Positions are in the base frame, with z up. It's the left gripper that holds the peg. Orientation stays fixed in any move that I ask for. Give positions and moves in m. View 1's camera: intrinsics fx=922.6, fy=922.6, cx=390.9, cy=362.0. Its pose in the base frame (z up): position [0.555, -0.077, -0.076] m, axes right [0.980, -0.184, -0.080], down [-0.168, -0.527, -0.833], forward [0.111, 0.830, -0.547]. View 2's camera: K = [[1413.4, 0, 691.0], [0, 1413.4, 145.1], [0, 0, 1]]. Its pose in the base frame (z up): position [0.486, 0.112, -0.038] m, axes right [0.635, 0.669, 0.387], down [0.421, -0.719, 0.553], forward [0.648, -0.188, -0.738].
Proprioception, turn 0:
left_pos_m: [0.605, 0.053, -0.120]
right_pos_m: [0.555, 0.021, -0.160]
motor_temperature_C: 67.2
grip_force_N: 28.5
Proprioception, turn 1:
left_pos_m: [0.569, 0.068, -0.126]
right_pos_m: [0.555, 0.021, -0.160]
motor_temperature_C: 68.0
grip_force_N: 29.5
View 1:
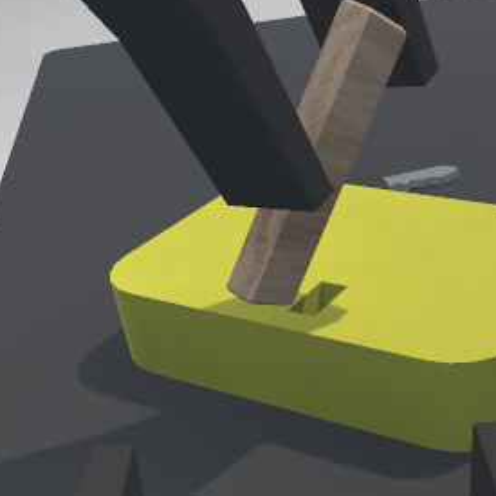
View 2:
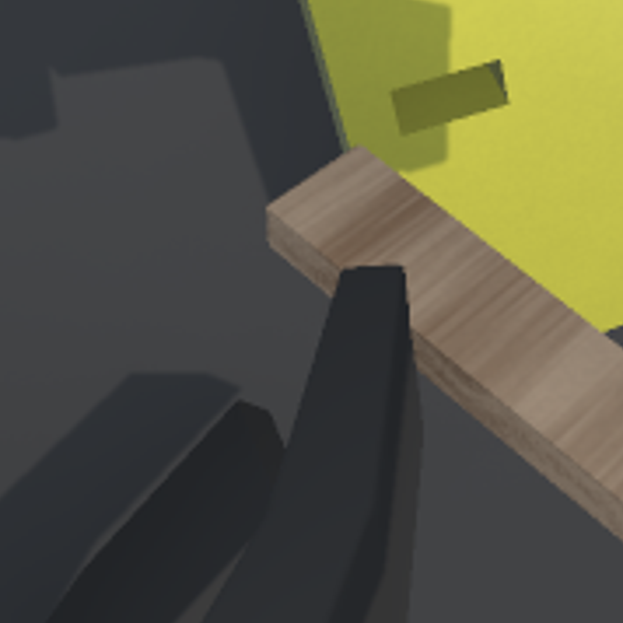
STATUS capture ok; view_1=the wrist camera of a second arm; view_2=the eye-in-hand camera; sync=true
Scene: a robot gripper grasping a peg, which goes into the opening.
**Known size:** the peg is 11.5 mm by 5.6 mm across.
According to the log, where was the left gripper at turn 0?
[0.605, 0.053, -0.120]
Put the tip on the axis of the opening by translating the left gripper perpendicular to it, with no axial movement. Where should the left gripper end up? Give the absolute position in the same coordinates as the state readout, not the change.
[0.579, 0.080, -0.126]
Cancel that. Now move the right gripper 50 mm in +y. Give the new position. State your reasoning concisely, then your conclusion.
Now at [0.555, 0.021, -0.160]
Move by [0.000, 0.050, 0.000]
x: 0.555 + 0.000 = 0.555
y: 0.021 + 0.050 = 0.071
z: -0.160 + 0.000 = -0.160
Final answer: [0.555, 0.071, -0.160]
